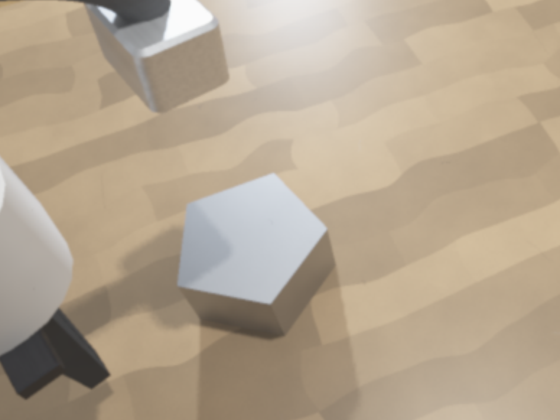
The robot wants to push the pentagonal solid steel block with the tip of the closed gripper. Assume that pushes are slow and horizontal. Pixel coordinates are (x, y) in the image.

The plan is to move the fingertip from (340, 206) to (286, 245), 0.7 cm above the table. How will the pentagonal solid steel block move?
It slides along with almost no turn.
